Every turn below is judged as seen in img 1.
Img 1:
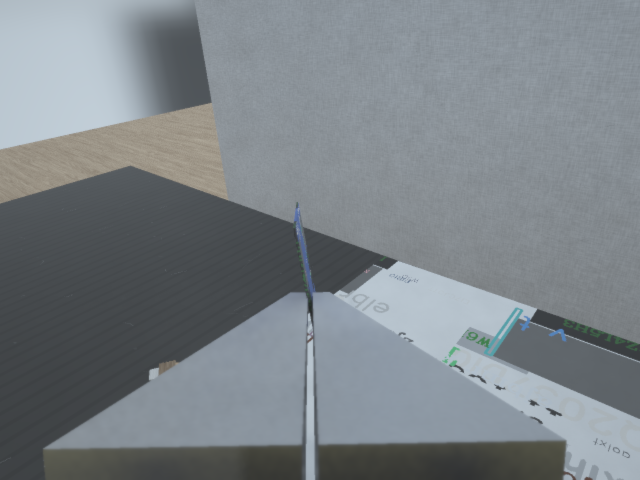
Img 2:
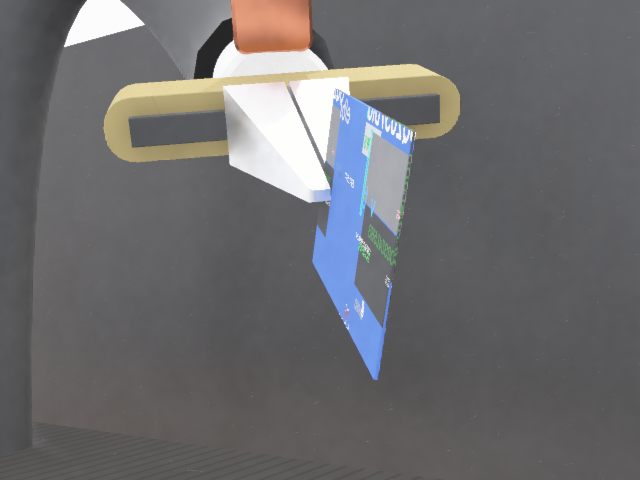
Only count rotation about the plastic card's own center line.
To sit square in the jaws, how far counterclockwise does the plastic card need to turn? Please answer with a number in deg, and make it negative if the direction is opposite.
-11
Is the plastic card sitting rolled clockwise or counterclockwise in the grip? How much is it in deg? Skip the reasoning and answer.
counterclockwise, 11°
